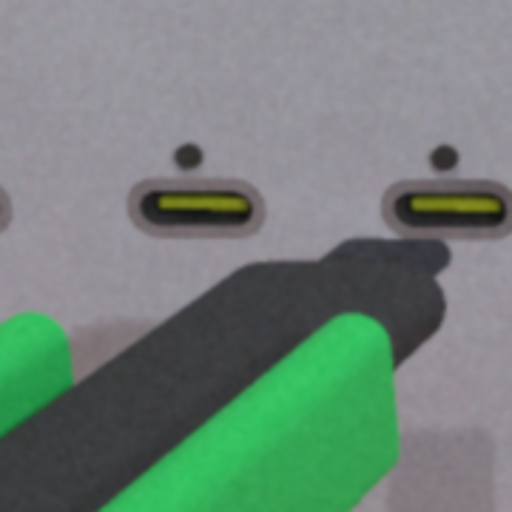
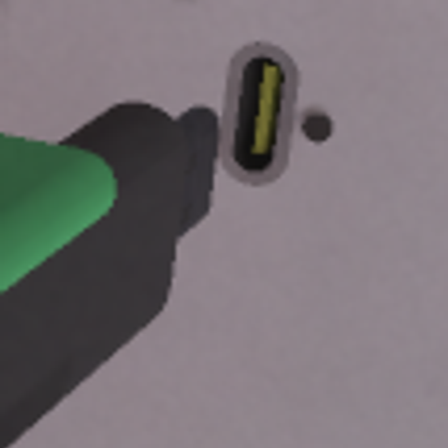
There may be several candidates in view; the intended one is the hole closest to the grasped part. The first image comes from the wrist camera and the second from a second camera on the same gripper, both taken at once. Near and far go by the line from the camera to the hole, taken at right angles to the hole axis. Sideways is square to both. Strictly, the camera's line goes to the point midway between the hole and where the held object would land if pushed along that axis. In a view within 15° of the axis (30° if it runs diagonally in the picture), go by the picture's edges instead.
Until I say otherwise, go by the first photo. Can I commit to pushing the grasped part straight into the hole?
Yes. It's lined up and straight, so slide it straight in.
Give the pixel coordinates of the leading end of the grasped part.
x=396, y=253
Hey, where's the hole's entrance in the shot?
x=450, y=209
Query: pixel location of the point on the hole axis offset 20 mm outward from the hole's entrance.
x=291, y=338
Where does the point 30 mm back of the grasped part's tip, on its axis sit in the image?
x=103, y=490
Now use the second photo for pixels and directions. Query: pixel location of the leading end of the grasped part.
x=198, y=161
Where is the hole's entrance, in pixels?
x=258, y=114
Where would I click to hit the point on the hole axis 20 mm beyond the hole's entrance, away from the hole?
x=81, y=252
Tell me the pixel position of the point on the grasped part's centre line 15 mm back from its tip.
x=55, y=273
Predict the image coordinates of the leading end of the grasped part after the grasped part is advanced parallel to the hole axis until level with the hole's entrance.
x=259, y=114
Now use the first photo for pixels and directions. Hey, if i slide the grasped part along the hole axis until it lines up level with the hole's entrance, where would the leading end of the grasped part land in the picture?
x=450, y=208
